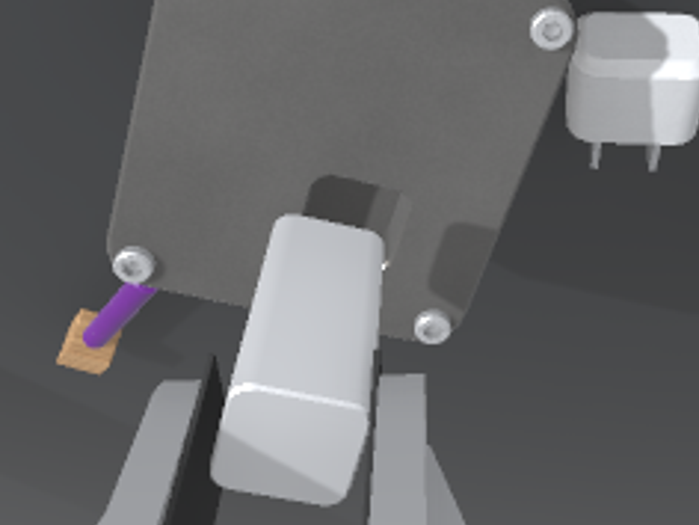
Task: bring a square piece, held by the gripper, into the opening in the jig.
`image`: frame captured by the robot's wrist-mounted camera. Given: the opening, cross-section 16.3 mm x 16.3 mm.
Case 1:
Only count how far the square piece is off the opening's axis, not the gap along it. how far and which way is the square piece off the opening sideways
4.2 mm left
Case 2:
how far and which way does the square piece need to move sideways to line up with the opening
4.2 mm right
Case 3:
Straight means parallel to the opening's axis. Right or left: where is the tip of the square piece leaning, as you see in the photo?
right
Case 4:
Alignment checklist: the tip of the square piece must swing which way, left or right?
left
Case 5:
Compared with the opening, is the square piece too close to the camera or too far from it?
Too close
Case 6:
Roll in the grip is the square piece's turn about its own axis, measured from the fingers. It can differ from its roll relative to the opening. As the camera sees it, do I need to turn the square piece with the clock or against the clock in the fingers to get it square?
against
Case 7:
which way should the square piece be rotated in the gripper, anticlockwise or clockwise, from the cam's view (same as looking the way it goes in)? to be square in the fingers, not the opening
anticlockwise
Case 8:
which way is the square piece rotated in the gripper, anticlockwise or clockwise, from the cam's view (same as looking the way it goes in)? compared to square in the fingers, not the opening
clockwise
